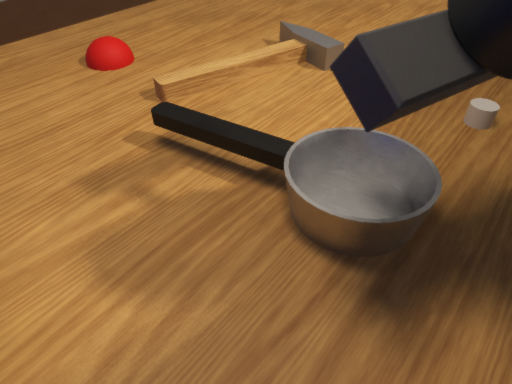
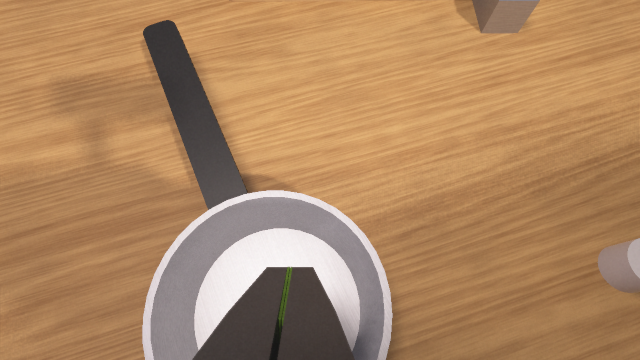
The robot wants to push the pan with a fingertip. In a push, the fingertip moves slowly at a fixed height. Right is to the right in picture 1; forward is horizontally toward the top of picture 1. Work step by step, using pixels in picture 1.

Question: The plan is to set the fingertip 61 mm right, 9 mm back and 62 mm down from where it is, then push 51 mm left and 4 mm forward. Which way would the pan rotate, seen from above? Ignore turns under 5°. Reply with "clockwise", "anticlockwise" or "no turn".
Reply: Center of mass: [337, 187]
Path: [441, 191] to [375, 188]
Looking along the push, its line passes 1 mm right of the center of mass.
That leaves almost no lever to turn it.
Answer: no turn
